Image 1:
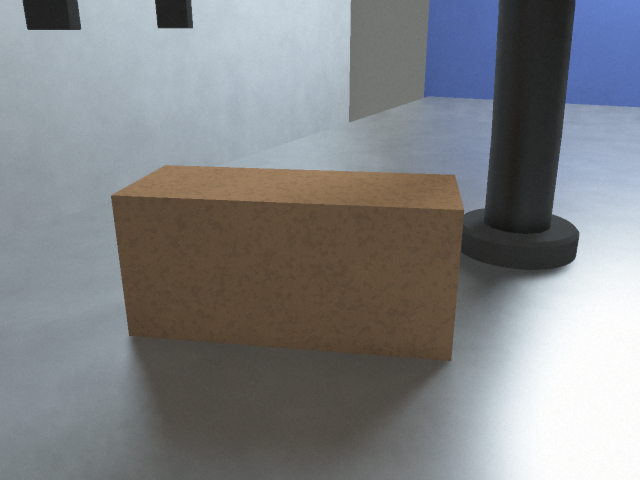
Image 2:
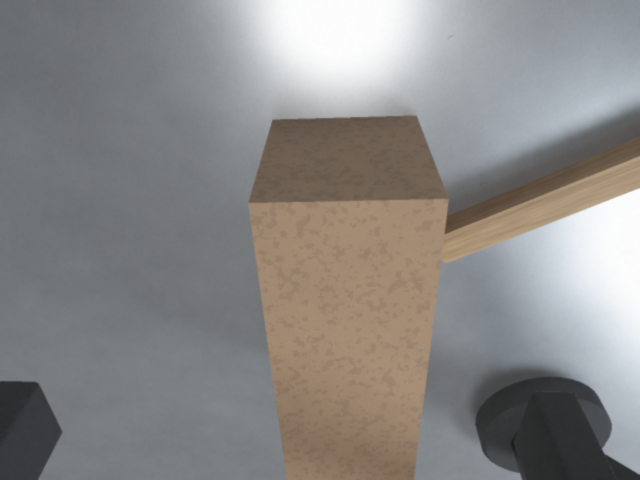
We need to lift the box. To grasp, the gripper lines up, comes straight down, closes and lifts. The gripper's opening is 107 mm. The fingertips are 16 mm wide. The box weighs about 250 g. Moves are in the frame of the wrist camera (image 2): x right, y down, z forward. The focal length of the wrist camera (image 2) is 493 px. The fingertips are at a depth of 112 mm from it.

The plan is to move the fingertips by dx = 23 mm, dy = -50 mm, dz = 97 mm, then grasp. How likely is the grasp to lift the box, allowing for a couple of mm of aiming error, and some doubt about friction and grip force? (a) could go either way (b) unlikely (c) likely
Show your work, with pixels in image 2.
Open fingertips: (230, 214) and (482, 217)
Their height above the table: 53 mm
Way in: clear.
The fingers overlap it by 28 mm from their tips.
Width at the pads: 69 mm
Once gripped, the pads press on it head-on.
Weight: about 250 g
Center of mass: (347, 310), 65 mm horizontally from the middle of where it's gripped
The pads can hold that.
Answer: c

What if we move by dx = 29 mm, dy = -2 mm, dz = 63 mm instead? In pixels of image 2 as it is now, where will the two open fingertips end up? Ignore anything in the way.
(228, 341) and (529, 347)

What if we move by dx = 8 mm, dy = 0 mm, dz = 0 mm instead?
(87, 407) and (556, 417)

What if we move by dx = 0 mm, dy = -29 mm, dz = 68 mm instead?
(153, 267) and (444, 271)

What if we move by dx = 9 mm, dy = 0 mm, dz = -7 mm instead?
(74, 419) and (577, 430)
